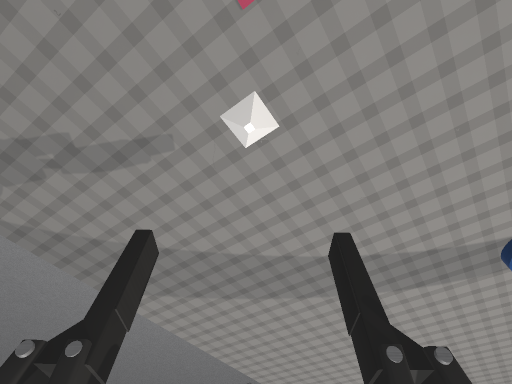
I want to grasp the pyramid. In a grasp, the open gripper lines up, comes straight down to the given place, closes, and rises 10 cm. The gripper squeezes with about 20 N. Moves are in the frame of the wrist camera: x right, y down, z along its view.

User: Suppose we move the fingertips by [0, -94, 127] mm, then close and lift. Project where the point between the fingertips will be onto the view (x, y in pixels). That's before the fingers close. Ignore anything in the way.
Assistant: [249, 120]

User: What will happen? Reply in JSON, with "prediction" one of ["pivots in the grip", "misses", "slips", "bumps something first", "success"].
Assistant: {"prediction": "slips"}

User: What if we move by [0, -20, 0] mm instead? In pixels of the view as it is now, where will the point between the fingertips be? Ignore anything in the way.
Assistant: [243, 203]

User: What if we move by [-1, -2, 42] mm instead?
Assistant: [245, 228]

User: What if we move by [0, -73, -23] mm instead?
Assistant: [240, 74]

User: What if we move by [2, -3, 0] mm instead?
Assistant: [247, 236]

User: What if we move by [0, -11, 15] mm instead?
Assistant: [244, 217]

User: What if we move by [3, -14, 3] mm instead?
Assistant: [249, 214]

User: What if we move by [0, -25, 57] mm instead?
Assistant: [247, 192]

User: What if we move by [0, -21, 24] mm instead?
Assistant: [245, 200]
